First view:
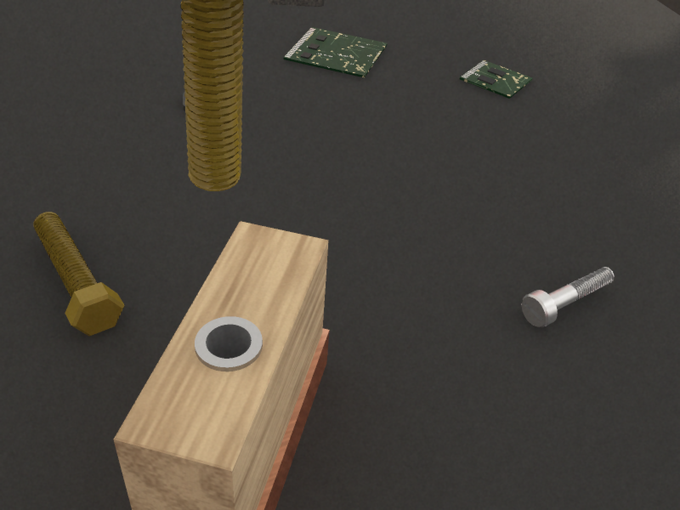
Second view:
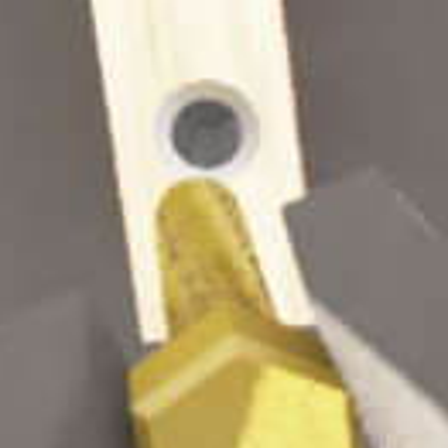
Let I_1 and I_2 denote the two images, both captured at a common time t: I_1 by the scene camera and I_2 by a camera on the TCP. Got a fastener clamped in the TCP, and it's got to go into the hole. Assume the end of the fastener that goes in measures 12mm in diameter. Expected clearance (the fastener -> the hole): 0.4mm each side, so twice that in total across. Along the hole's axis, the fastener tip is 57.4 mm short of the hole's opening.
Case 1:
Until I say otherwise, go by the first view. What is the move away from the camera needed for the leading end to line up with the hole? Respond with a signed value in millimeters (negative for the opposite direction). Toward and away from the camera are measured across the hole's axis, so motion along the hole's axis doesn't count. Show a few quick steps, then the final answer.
Leading end at (214, 175), hole at (228, 341)
Gap along the axis ≈ 57.4 mm
Pushed straight in, it lands at (226, 340)
Its miss has a component of 0.3 px away from the camera
Scale that way ≈ 2.68 px/mm
Offset = 0.3 / 2.68 = 0.1 mm
So: -0.1

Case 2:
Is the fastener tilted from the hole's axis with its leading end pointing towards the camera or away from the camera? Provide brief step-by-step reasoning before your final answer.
If it were straight, the fastener would be seen about 54° from end-on
It's seen about 49° from end-on
Its back end leans 54 - 49 = 5° towards the camera, so its leading end points away from the camera
So: away
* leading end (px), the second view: (197, 216)
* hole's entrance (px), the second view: (206, 134)
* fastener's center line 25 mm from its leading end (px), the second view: (212, 281)
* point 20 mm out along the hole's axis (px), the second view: (205, 157)
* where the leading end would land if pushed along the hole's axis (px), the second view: (202, 136)

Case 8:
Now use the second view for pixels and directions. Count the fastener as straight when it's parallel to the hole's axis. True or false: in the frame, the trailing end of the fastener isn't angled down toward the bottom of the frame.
False

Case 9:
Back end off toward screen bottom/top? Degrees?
Toward screen bottom, 3°
